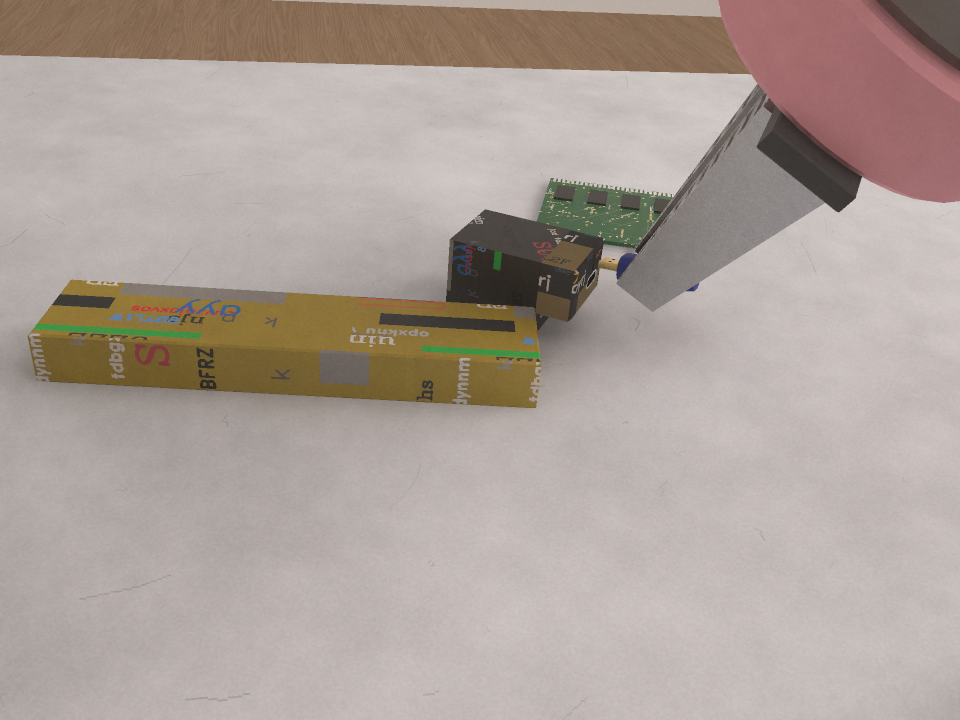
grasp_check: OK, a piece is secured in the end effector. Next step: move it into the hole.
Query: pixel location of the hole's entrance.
(591, 278)
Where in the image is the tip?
(601, 262)
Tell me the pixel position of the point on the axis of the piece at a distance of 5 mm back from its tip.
(616, 265)
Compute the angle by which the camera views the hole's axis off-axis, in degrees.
77°
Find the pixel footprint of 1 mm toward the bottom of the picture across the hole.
3.1
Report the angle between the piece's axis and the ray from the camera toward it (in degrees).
75°
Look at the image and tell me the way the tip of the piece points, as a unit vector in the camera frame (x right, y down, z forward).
[-0.91, -0.22, 0.36]
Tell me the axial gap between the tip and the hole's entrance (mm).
1.8 mm
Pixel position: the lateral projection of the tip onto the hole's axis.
(596, 280)
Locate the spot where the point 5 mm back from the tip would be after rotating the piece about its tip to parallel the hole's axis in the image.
(616, 266)
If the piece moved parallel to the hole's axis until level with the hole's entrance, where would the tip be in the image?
(595, 261)
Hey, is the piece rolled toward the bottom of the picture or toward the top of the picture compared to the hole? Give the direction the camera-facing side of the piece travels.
Up
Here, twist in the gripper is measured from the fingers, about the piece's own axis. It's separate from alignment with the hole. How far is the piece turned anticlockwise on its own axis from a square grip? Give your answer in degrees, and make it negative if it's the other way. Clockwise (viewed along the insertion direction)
-23
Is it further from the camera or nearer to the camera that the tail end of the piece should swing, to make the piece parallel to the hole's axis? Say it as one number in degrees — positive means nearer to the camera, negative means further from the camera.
-3
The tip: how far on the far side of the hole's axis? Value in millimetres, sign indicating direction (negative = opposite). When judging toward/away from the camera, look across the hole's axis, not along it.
-0.3
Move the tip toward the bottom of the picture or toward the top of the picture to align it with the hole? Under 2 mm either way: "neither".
Down
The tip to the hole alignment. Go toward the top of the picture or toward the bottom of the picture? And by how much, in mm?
Down, 5.9 mm
